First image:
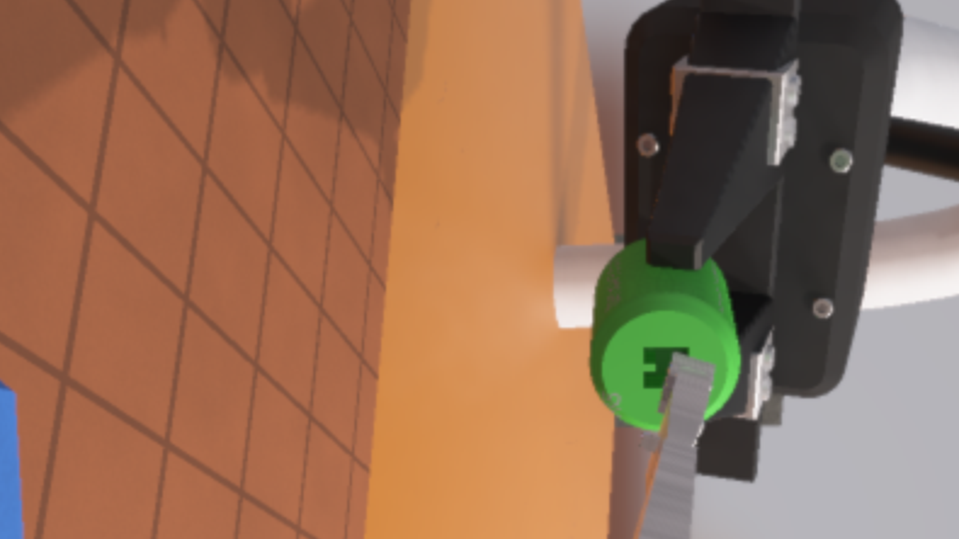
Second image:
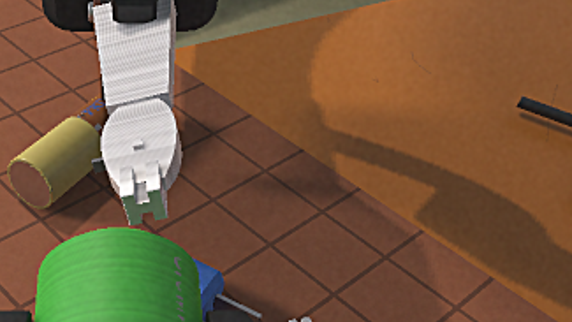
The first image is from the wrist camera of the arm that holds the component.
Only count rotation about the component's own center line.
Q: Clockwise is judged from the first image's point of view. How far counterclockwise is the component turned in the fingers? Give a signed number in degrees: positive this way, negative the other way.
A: -15
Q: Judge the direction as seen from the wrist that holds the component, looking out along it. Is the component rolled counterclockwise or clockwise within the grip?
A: clockwise
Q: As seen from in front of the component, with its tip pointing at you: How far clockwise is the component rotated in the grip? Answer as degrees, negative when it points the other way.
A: -15
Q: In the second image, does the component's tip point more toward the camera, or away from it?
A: toward
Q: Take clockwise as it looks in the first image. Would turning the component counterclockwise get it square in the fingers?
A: yes
